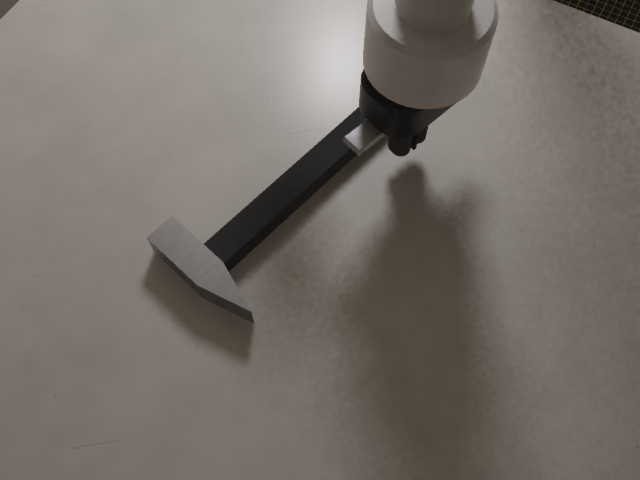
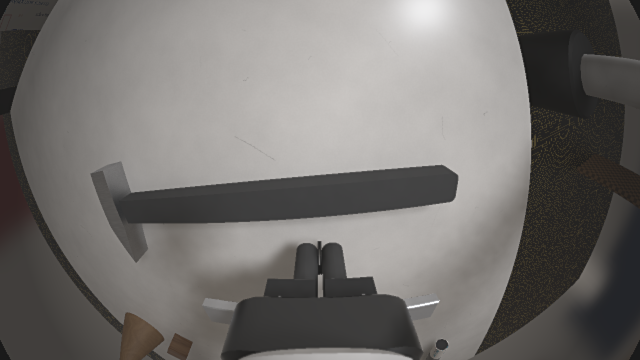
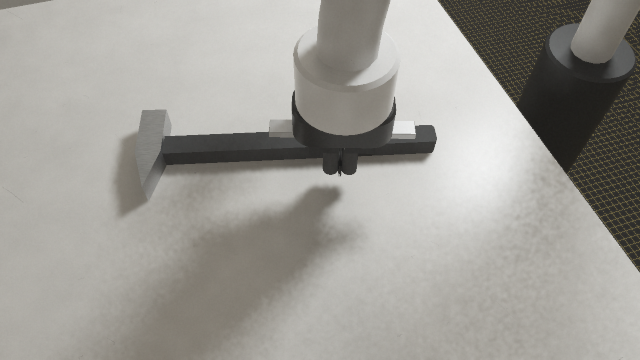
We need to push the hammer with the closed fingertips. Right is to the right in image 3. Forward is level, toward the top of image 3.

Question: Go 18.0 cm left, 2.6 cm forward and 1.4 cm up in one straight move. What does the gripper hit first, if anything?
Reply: Nothing
